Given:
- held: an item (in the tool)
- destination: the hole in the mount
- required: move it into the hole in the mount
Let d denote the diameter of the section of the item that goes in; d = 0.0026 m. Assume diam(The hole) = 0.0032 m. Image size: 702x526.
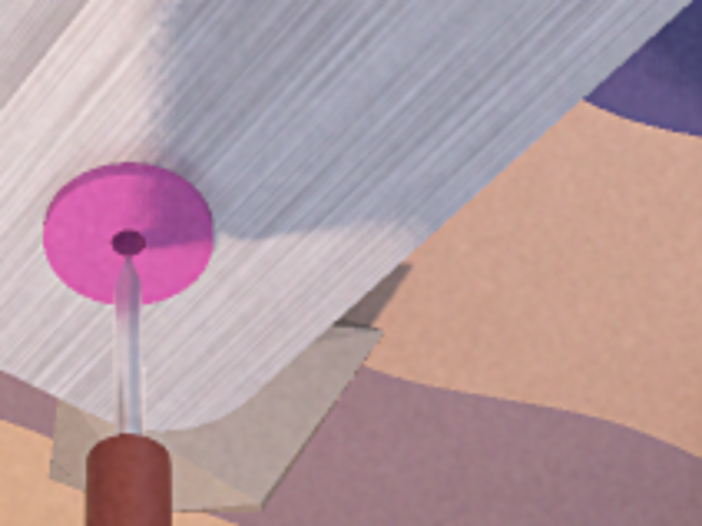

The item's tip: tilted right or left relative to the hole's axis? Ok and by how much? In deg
0°
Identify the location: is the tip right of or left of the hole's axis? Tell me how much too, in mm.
0 mm
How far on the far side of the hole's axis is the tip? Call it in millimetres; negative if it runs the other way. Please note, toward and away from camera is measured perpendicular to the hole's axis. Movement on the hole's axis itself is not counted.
0
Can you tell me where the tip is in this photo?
(128, 257)
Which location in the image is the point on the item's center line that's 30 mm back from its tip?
(128, 501)
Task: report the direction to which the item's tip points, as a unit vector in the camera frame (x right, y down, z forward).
[0.00, -0.79, 0.61]
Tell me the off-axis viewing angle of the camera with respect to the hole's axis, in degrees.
41°
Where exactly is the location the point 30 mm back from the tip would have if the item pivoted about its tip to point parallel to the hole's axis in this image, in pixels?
(128, 502)
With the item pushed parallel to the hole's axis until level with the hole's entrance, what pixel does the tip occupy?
(128, 242)
